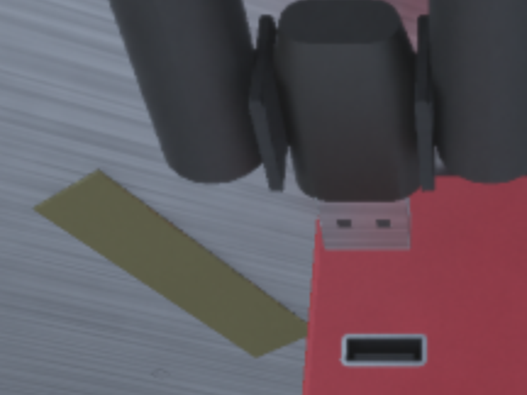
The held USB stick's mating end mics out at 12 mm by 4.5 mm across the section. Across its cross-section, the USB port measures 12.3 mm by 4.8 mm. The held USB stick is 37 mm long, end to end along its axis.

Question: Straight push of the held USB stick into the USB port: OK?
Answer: Yes. It's lined up and straight, so guide it straight in.

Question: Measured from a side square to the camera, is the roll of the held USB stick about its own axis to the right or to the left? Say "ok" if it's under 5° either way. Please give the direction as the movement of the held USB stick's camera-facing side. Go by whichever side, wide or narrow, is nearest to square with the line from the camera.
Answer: Left
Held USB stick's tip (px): [368, 238]
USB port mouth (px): [384, 350]
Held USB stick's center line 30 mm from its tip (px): [345, 67]
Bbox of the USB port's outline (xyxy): [345, 337, 422, 362]
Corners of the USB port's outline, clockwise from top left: [347, 337], [422, 337], [421, 362], [345, 362]
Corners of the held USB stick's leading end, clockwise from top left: [326, 225], [411, 225], [410, 251], [324, 250]
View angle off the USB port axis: 34.6°
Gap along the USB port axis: 27 mm
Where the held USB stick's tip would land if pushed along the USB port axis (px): [383, 349]
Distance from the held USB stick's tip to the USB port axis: 0 mm
